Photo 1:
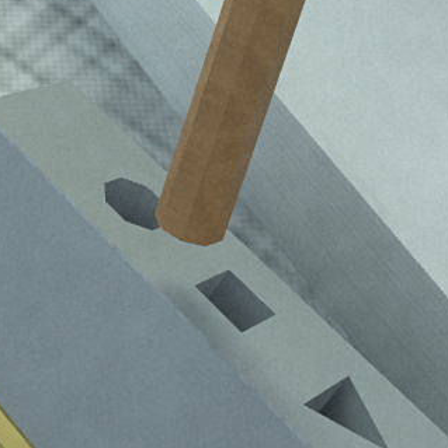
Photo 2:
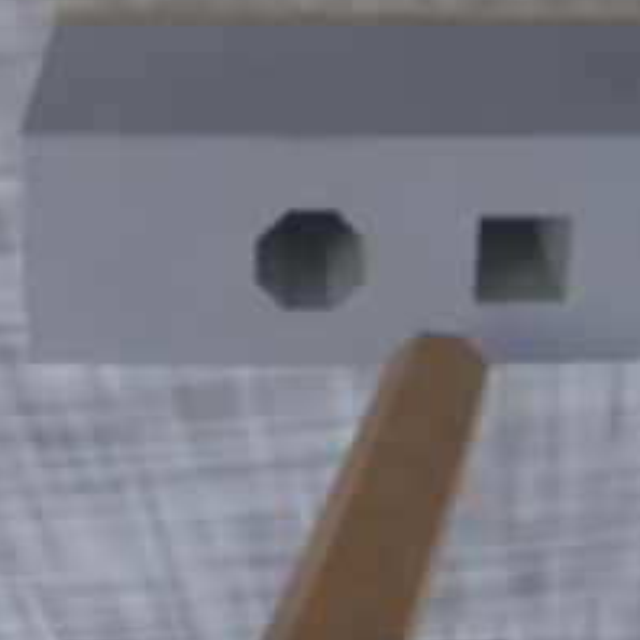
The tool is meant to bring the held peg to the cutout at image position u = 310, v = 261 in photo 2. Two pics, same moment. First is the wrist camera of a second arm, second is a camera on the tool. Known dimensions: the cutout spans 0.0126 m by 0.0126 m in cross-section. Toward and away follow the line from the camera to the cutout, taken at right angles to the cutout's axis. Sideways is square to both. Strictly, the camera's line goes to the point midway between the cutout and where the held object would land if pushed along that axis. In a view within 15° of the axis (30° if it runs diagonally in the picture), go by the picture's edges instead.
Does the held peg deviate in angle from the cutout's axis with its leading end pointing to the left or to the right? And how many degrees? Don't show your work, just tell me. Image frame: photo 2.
14° right
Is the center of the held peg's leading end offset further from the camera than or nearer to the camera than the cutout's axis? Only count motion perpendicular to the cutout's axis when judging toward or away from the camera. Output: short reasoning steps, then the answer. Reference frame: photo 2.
Photo 2: leading end at (439, 376), cutout at (310, 261)
Photo 1: leading end at (187, 229), cutout at (136, 203)
Let g be the gap along the axis, d the offset away from photo 2's camera, and s the offset to the right in photo 2
s ≈ 11.9 mm
In photo 2 it looks 14.4 mm out along the axis: 0.41 g + 0.91 d - 0.07 s = 14.4
In photo 1 it looks 0.8 mm out along the axis: 0.83 g - 0.55 d - 0.11 s = 0.8
Solving: g = 10.5 mm, d = 12.0 mm
Final answer: further
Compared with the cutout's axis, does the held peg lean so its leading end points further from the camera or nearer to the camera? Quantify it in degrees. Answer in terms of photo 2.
7° further
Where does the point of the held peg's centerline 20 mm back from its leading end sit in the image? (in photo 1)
(222, 124)
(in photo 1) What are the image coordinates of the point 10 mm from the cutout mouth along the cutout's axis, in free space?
(160, 164)
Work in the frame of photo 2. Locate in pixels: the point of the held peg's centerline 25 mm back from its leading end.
(403, 475)
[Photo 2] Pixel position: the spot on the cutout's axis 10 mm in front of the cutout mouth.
(315, 298)
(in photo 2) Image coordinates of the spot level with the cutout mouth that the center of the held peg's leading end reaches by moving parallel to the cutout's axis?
(429, 334)
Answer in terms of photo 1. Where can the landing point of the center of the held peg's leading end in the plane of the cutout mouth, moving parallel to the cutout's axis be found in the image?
(160, 271)
